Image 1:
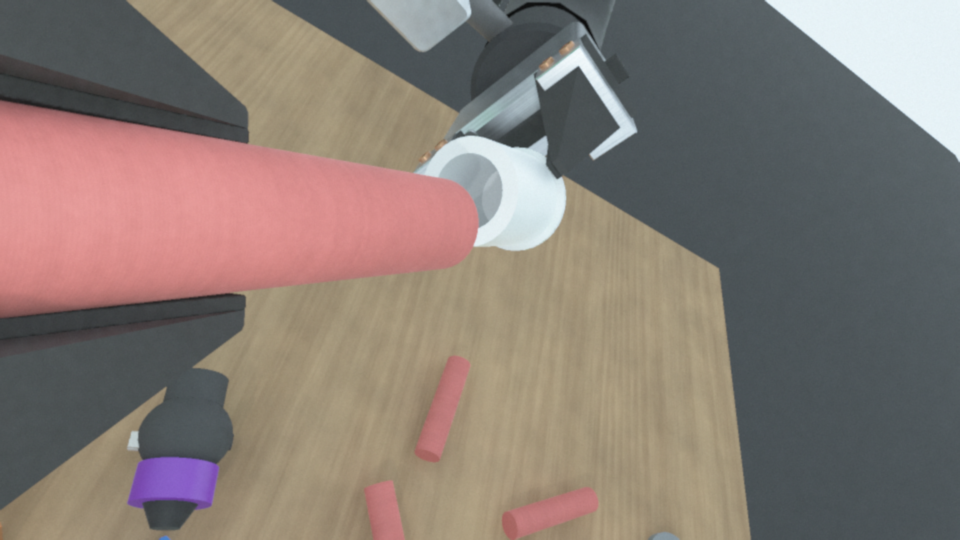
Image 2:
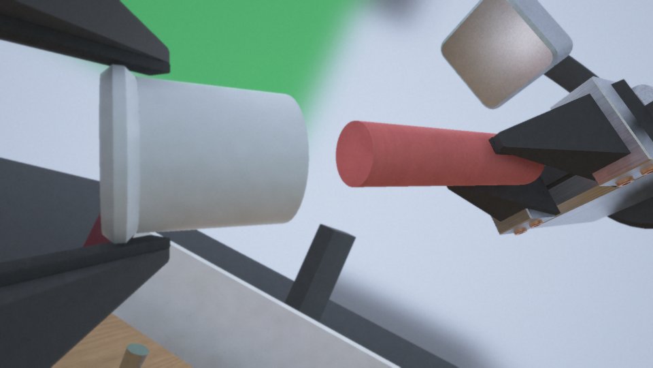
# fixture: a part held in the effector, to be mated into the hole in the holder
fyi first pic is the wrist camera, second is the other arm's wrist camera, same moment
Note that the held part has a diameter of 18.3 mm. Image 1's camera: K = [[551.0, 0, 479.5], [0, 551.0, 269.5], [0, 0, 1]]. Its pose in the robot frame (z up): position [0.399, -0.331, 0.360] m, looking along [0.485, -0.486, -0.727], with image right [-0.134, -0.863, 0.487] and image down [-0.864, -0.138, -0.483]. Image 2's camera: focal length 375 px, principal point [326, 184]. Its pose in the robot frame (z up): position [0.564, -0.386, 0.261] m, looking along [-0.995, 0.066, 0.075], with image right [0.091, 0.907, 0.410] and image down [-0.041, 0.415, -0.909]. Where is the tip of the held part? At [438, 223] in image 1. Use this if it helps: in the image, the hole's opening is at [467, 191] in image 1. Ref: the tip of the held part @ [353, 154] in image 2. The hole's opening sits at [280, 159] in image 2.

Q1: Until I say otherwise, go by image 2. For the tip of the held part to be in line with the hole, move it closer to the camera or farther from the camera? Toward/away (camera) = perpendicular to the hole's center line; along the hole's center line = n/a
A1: closer
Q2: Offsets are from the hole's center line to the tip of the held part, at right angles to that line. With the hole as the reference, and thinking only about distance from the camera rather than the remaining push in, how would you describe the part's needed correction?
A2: Closer to the camera
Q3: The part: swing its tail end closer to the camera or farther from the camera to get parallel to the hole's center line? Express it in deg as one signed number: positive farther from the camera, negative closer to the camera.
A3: -0.6
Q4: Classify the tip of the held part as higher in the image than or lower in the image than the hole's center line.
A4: higher
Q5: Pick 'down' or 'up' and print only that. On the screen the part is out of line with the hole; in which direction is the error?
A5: up
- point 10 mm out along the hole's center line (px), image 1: [447, 188]
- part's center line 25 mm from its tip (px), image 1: [358, 221]
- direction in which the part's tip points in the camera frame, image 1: [0.45, -0.06, 0.89]
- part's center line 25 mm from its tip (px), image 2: [420, 156]
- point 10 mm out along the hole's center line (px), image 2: [320, 160]
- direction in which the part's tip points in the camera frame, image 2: [-0.86, 0.01, -0.50]
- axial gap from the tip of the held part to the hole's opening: 26 mm
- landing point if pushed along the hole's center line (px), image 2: [262, 150]
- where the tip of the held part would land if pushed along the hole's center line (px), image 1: [494, 226]
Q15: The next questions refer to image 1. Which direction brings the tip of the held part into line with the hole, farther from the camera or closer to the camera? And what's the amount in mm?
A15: 8 mm farther
